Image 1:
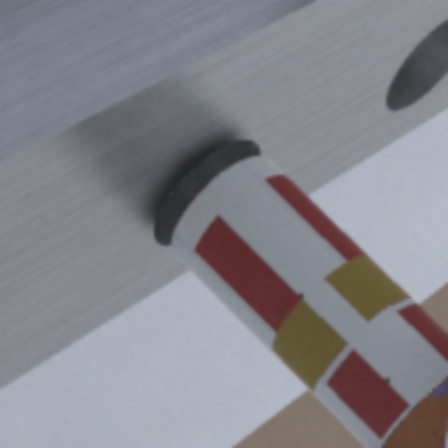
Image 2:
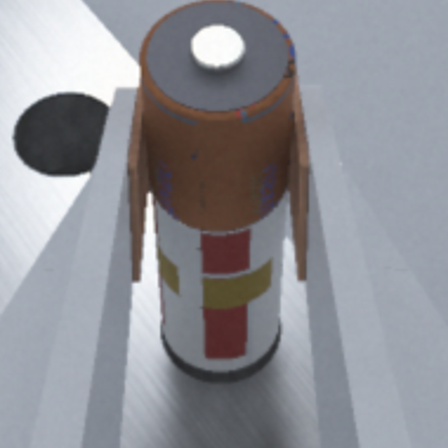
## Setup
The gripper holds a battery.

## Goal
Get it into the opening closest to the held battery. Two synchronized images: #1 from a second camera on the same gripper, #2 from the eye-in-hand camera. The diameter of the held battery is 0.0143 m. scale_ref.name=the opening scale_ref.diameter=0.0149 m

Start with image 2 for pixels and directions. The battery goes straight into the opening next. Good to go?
Yes. It's lined up and straight, so guide it straight in.
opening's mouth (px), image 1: (208, 194)
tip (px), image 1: (221, 205)
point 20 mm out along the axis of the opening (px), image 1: (338, 323)
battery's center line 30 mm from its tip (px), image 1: (419, 402)
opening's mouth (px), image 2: (220, 327)
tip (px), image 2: (220, 319)
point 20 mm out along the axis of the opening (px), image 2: (220, 240)
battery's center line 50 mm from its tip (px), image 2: (217, 54)
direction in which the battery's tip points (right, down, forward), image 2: [0.01, 0.60, 0.80]
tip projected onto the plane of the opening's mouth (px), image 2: (220, 326)
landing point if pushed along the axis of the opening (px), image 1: (209, 193)
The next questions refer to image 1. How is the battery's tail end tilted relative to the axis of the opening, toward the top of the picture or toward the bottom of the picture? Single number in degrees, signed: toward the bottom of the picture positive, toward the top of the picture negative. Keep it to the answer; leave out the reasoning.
0
